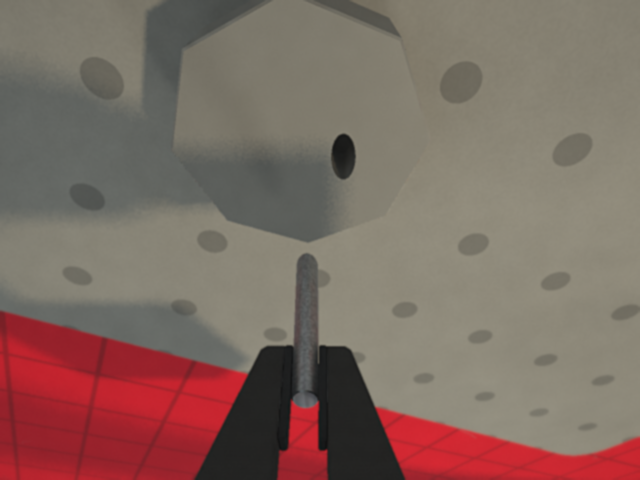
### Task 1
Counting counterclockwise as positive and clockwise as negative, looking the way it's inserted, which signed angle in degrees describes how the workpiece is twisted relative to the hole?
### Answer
-3°
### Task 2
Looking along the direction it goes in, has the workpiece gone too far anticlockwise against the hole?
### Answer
No
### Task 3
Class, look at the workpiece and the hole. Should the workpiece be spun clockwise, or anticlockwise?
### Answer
anticlockwise
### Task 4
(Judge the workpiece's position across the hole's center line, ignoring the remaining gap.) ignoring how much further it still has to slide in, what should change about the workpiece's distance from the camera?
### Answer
make it closer
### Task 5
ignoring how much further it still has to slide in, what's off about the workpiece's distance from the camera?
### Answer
it's too far
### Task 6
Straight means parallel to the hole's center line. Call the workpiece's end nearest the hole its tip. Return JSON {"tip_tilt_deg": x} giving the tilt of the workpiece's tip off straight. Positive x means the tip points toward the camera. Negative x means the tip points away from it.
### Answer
{"tip_tilt_deg": 10}
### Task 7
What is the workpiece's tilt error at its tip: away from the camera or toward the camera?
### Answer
The tip is off by 10° toward the camera.
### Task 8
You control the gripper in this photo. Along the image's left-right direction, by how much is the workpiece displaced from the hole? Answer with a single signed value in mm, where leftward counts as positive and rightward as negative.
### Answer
+6.8 mm
